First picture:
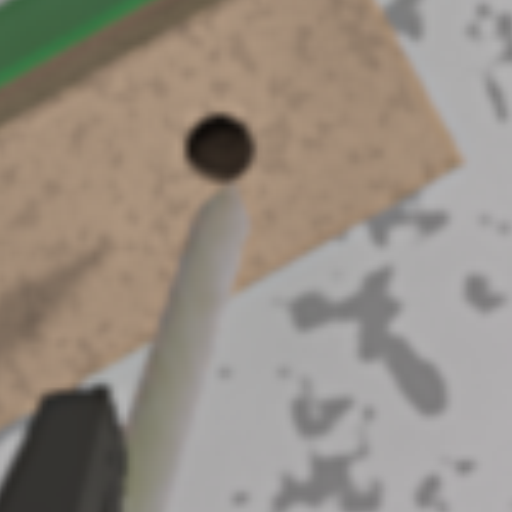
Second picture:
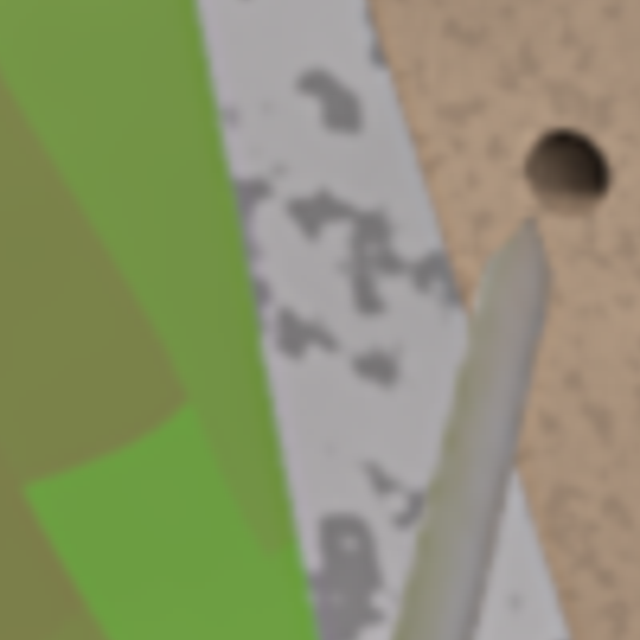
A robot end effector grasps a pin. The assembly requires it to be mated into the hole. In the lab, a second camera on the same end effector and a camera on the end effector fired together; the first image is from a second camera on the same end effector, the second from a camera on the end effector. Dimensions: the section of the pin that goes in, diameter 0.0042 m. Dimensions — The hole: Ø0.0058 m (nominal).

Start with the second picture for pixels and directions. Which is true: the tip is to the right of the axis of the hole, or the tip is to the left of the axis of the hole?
Right
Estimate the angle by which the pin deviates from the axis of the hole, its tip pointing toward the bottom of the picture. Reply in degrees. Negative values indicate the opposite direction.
-14
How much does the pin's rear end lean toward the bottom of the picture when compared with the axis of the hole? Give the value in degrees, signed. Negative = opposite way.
14
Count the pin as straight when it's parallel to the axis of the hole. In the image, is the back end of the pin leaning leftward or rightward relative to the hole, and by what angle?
Rightward, 13°
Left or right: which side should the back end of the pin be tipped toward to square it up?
Left
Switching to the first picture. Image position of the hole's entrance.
[219, 148]
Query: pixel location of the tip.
[232, 187]
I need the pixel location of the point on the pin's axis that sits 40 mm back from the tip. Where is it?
[151, 448]
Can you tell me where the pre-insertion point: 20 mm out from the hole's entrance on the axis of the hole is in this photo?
[236, 187]
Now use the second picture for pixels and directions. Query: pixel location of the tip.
[531, 220]
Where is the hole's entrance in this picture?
[567, 173]
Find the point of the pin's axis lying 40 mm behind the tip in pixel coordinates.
[435, 631]
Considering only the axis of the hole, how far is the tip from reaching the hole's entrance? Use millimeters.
10 mm
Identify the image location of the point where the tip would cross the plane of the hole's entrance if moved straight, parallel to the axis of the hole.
[590, 175]
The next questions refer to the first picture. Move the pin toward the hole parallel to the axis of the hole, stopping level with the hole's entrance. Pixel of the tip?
[223, 167]
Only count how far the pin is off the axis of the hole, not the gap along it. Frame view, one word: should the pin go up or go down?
up
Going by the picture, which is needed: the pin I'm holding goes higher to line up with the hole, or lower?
higher
